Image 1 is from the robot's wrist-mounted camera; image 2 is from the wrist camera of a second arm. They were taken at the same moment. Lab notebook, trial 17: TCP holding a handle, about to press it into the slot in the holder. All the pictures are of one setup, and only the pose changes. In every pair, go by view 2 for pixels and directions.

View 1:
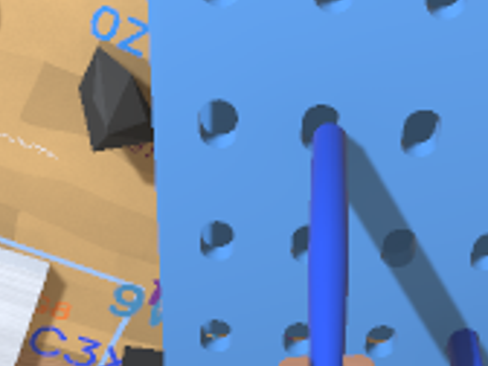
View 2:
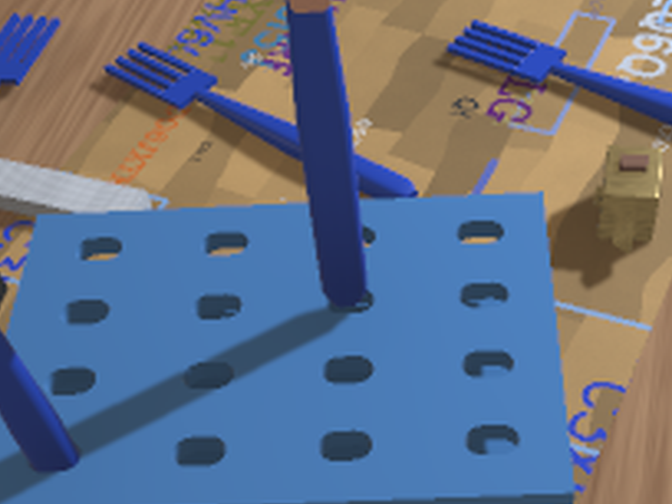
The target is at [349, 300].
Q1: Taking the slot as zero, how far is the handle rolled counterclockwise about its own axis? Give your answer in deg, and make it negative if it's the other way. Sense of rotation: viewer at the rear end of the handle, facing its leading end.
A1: 1
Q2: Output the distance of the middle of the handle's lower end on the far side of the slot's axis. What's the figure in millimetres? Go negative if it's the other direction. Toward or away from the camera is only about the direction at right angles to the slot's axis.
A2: -1.8

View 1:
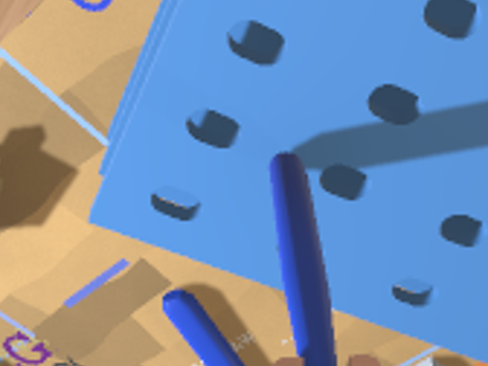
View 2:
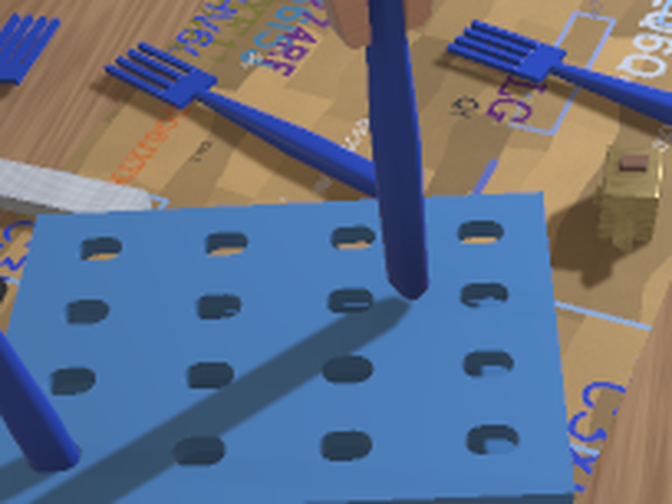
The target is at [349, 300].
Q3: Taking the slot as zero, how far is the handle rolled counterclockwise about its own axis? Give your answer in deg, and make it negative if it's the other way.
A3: -42

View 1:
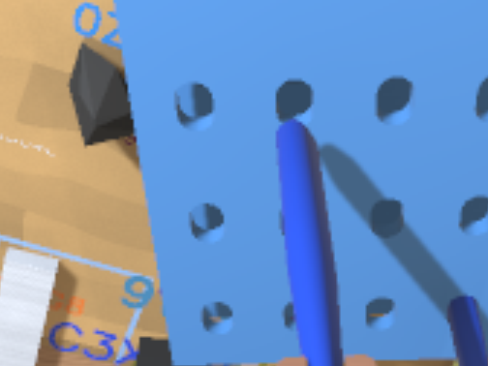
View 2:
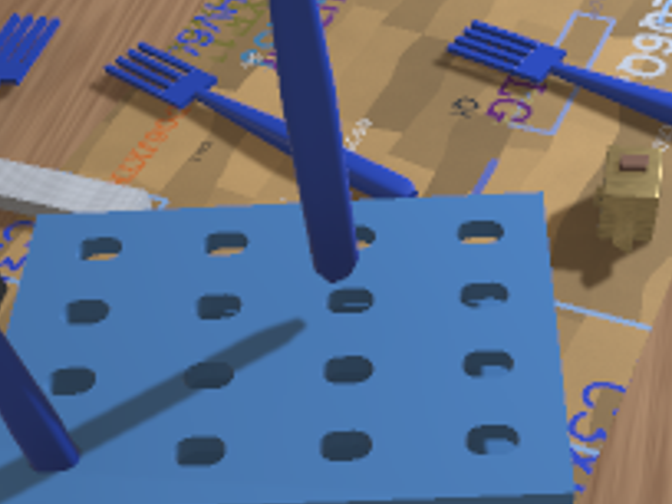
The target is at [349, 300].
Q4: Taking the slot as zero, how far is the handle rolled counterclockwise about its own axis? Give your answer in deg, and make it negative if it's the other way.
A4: 28
